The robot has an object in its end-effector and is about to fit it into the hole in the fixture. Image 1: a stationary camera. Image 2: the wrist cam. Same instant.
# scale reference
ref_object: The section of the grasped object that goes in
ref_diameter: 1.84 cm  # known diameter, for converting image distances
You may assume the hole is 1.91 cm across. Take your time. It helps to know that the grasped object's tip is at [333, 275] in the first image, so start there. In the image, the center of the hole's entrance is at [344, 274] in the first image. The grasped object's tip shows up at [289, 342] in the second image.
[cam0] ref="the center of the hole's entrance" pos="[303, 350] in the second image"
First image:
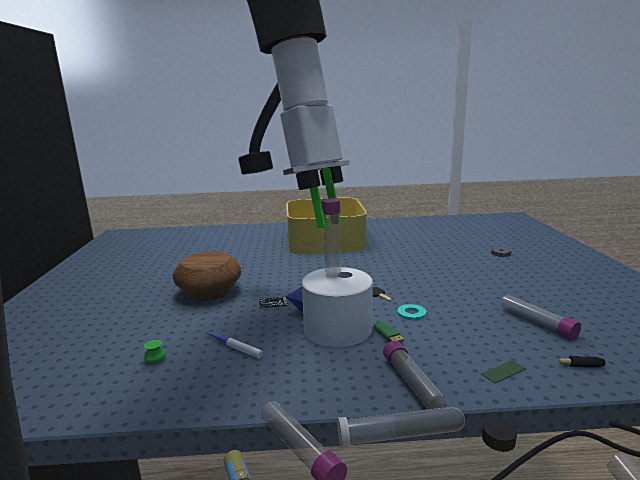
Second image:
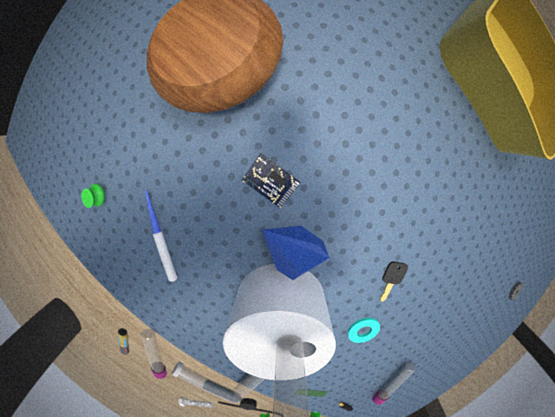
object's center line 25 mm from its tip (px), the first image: [332, 255]
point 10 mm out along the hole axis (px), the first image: [344, 267]
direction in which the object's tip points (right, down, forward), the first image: [0.05, 0.96, 0.29]
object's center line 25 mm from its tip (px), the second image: [290, 370]
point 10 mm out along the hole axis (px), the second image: [303, 360]
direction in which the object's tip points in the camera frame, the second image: [0.02, -0.23, 0.97]
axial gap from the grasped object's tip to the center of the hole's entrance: 0.4 mm
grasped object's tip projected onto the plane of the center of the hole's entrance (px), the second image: [289, 342]
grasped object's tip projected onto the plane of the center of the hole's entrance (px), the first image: [333, 275]
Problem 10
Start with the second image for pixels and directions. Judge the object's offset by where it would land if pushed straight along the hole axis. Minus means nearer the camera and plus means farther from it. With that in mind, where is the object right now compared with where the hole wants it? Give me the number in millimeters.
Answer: -9.8 mm
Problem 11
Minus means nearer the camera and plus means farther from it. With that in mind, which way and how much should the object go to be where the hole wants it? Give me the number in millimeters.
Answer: +9.8 mm
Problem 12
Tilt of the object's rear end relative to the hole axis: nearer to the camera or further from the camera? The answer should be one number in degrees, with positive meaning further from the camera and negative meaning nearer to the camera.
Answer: -2
